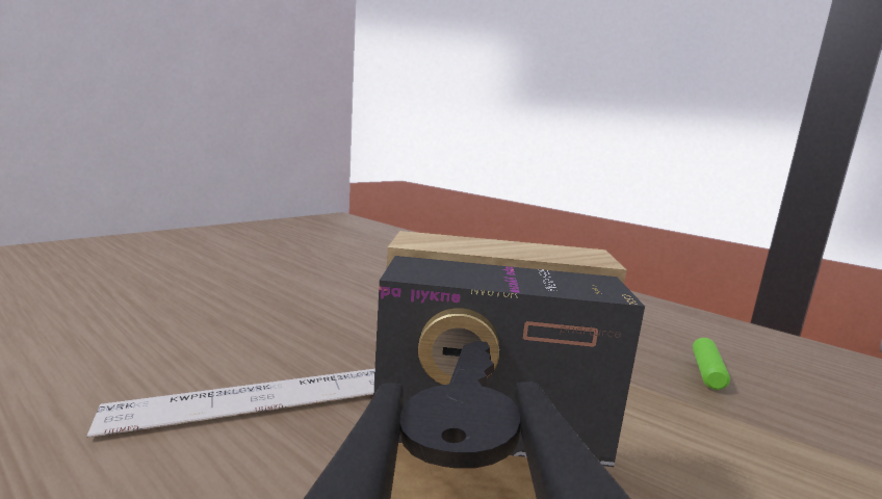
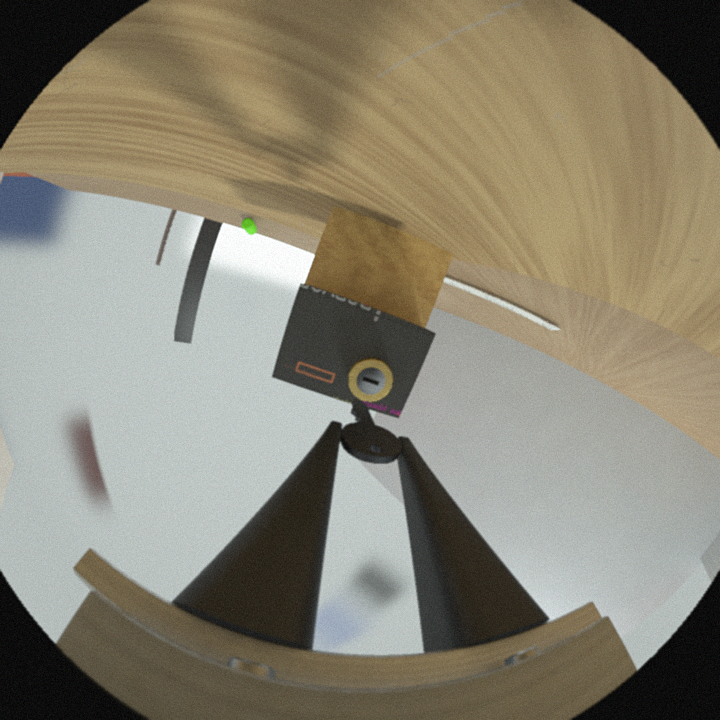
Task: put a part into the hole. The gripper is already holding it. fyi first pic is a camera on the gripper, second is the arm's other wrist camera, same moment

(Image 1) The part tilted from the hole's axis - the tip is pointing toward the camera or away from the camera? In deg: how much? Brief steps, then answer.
Tip at (481, 345)
30 mm back along its center line: (461, 416)
If it were straight, that would be at (483, 419)
The difference has a component of 0.1 px toward the camera
At about 5.05 px/mm, that's 0.1 / 5.05 = 0.0 mm
Its back end leans asin(0.0 / 30) = 0° that way
Answer: 0°
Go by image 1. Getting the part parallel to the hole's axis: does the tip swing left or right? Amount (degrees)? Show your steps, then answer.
Tip at (481, 345)
30 mm back along its center line: (461, 416)
If it were straight, that would be at (483, 419)
The difference has a component of 22.4 px left
At about 5.72 px/mm, that's 22.4 / 5.72 = 3.9 mm
Its back end leans asin(3.9 / 30) = 7° that way, so its tip points right
Answer: left, 7°
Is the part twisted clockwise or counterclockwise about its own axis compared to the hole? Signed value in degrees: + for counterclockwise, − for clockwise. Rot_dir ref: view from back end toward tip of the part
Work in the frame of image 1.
+6
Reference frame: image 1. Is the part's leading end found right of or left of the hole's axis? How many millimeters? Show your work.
Tip at (481, 345), hole at (458, 352)
Gap along the axis ≈ 10.5 mm
Pushed straight in, it lands at (481, 327)
Its miss has a component of 22.0 px right
Scale that way ≈ 3.89 px/mm
Offset = 22.0 / 3.89 = 5.7 mm
Answer: right, 5.7 mm
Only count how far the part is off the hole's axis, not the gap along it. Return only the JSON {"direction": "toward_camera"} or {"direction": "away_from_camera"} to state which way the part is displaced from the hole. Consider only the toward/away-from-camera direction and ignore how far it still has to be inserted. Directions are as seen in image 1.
{"direction": "toward_camera"}
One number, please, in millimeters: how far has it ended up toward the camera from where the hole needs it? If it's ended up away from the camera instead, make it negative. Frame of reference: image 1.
+7.3 mm
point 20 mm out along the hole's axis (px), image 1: (455, 393)
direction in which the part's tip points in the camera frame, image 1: [0.20, -0.23, 0.95]
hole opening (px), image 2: (370, 381)
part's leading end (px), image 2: (355, 400)
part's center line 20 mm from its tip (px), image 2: (364, 424)
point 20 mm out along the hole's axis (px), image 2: (375, 397)
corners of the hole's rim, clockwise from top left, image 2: (363, 376), (379, 381), (378, 385), (361, 380)
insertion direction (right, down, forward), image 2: [-0.05, -0.26, 0.96]
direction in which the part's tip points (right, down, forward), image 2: [-0.17, -0.29, 0.94]
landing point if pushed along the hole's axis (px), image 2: (355, 392)
